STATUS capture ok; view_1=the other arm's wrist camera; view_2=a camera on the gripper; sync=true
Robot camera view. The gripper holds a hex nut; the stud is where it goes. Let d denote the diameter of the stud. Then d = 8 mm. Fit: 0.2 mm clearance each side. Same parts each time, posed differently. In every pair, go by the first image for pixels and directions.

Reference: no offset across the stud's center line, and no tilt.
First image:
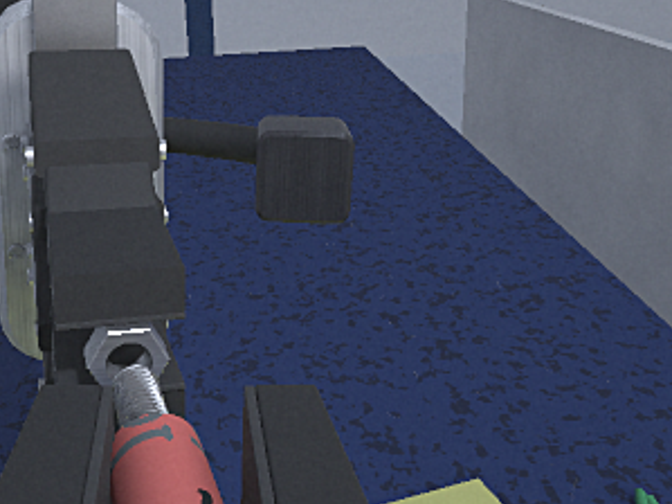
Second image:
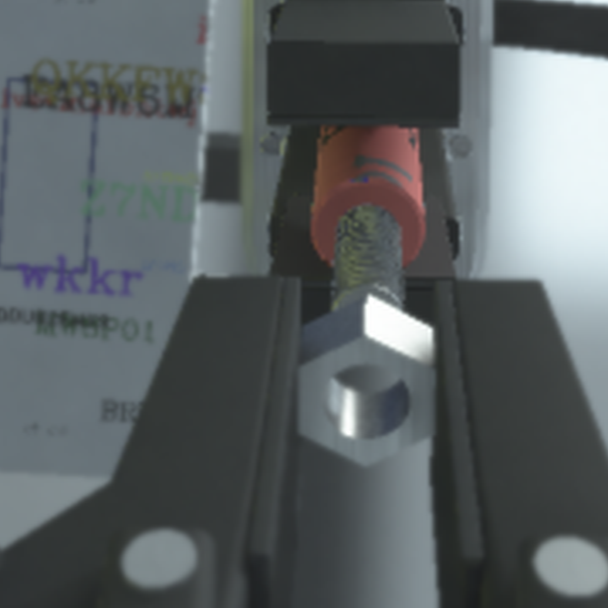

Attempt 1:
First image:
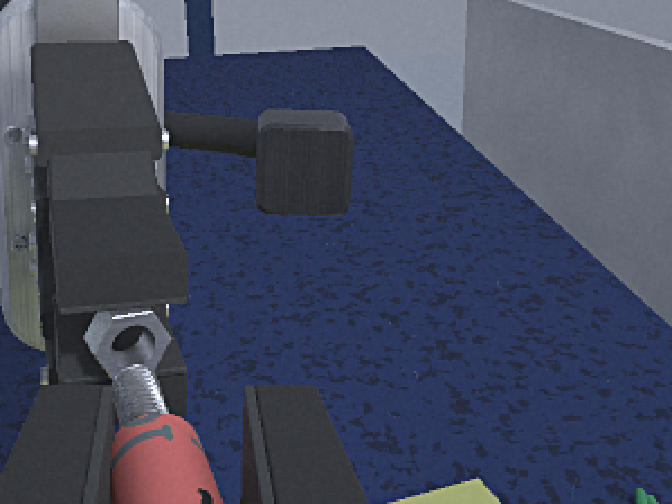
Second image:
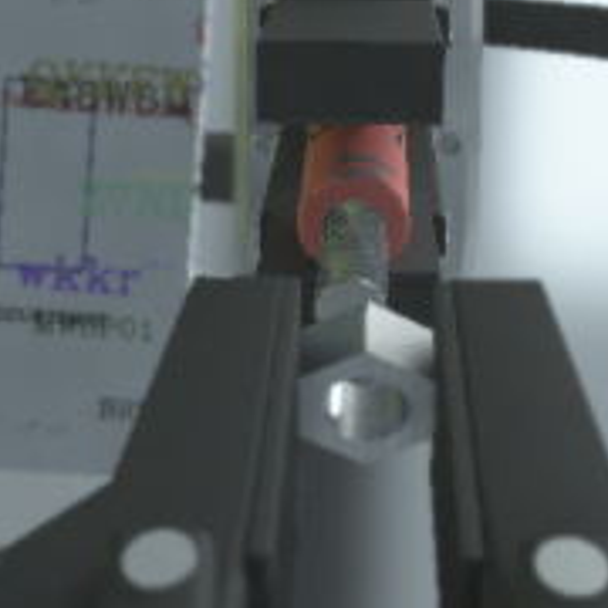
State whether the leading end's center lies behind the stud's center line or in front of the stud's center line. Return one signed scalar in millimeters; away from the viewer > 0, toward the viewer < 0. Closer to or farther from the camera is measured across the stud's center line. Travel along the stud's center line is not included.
-1.5
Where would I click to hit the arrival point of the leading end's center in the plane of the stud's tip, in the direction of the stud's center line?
x=141, y=374

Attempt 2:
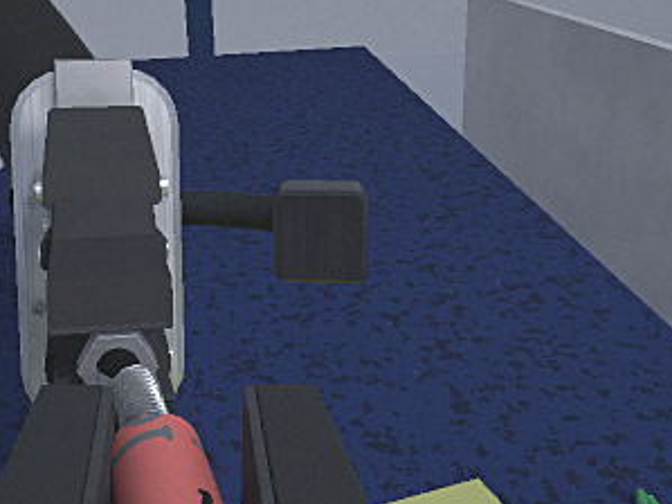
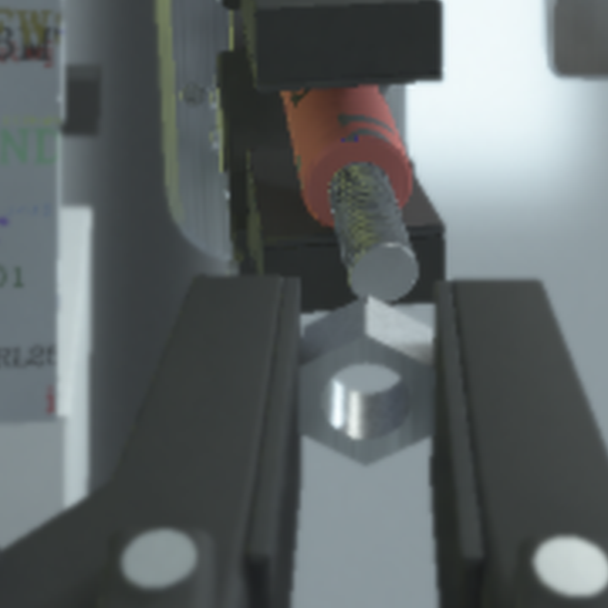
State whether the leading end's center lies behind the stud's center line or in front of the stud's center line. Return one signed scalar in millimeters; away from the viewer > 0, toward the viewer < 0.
3.3
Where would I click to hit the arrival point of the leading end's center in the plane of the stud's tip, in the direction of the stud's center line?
x=126, y=405
